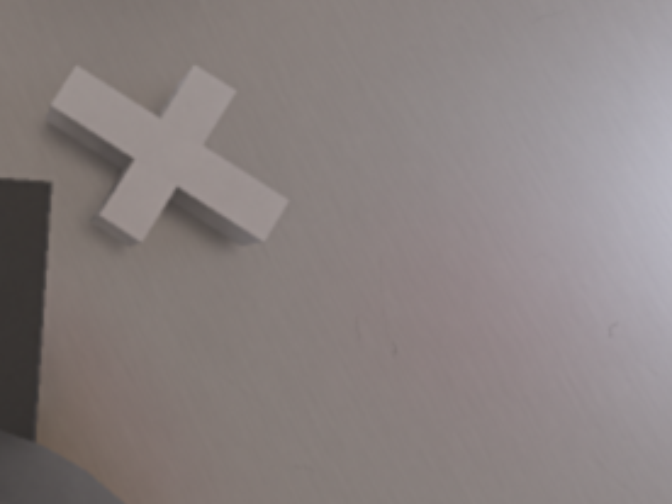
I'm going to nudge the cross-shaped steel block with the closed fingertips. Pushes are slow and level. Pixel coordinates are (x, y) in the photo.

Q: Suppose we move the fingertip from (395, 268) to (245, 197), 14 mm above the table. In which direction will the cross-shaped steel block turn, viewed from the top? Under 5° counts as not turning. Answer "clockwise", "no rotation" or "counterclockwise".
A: no rotation
